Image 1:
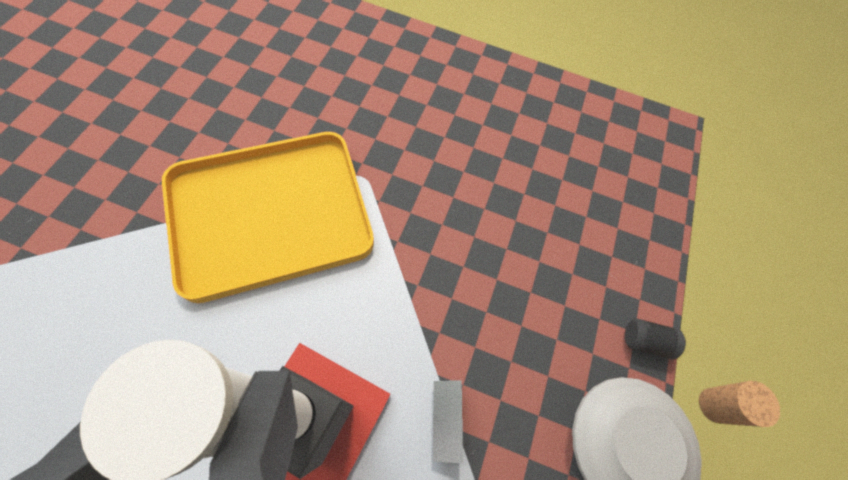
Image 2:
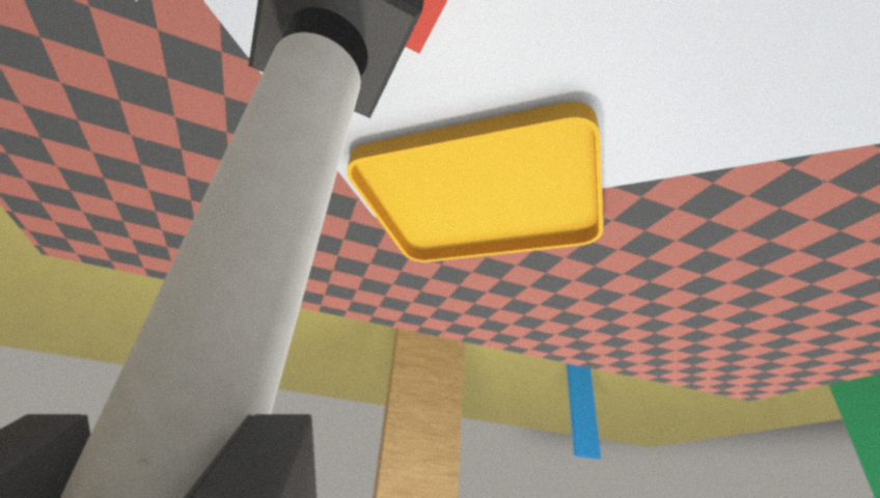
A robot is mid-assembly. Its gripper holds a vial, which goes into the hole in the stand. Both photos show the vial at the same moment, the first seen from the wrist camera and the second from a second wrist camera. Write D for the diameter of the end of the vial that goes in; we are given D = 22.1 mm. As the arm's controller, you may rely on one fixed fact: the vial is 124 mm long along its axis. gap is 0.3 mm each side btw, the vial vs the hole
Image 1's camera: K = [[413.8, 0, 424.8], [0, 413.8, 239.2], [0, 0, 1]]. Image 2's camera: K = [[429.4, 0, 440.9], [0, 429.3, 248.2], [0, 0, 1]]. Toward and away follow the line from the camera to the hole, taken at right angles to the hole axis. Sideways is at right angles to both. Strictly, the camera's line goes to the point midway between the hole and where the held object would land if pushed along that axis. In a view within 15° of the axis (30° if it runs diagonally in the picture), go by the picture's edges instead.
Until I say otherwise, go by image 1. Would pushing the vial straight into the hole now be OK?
Yes. It's lined up and straight, so guide it straight in.
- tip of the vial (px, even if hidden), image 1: (288, 415)
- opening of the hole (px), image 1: (292, 415)
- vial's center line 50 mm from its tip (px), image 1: (258, 413)
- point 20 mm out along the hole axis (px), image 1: (283, 415)
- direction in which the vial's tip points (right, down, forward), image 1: [-0.09, 0.40, 0.91]
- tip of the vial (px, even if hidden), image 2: (318, 71)
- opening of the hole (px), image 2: (325, 50)
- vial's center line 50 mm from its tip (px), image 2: (259, 231)
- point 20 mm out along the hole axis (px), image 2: (308, 98)
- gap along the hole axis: 9.3 mm
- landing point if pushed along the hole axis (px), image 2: (325, 50)
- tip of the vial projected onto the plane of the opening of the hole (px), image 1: (292, 415)

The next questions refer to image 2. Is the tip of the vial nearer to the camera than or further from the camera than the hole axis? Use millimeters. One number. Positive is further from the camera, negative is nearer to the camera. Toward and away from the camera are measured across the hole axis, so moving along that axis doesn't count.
0.1
